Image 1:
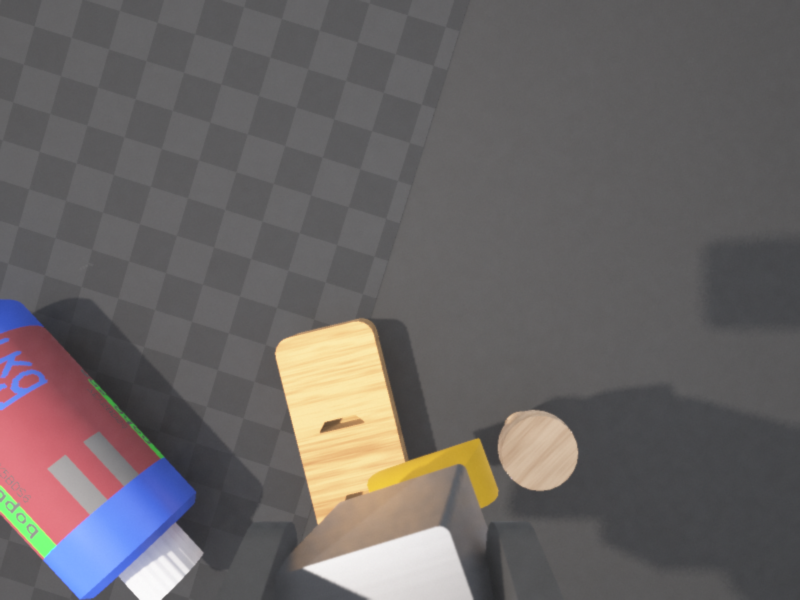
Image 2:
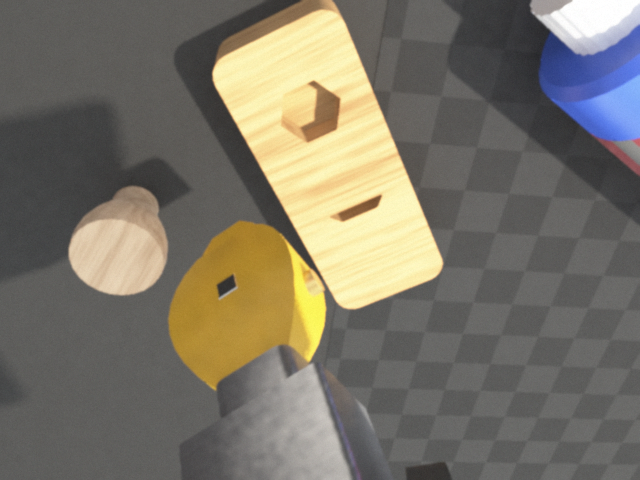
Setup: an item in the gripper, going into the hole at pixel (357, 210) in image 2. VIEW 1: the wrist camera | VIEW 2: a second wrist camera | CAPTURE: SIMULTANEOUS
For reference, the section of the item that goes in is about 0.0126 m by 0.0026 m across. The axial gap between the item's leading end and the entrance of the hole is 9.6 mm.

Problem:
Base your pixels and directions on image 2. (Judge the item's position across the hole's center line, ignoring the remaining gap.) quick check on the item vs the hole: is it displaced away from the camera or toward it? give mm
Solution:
toward the camera, 3.3 mm

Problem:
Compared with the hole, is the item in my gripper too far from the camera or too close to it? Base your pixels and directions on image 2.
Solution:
It's too close to the camera.

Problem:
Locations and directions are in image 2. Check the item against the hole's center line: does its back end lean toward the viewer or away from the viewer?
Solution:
away

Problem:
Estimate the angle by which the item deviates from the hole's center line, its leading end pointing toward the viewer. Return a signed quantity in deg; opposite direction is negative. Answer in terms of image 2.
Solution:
+4

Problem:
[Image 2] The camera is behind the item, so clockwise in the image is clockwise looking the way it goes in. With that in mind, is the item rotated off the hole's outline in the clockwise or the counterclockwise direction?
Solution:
It's rotated off in the counterclockwise direction.

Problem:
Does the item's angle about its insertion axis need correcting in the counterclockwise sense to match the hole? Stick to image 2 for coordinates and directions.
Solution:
No.

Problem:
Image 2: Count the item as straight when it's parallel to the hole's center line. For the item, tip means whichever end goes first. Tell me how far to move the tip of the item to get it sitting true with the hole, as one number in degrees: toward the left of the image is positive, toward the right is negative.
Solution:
-10°

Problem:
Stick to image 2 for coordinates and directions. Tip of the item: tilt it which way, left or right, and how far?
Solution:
10° to the right

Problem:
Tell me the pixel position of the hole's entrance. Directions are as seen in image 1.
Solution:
(341,423)

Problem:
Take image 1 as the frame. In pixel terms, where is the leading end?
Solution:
(444,459)

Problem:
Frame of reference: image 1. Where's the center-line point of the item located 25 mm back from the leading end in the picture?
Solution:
(432,486)

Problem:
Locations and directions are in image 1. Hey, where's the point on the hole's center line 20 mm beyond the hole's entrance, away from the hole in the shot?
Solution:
(330,444)

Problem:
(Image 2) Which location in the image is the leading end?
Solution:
(228,231)

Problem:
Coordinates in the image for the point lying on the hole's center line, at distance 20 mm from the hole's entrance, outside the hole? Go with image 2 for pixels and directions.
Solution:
(371,260)

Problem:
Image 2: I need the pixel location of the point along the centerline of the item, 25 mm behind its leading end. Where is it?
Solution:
(247,311)

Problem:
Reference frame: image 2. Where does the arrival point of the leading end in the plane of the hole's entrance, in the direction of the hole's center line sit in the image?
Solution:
(230,209)

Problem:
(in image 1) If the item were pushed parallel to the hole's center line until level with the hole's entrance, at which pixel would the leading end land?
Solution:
(441,448)
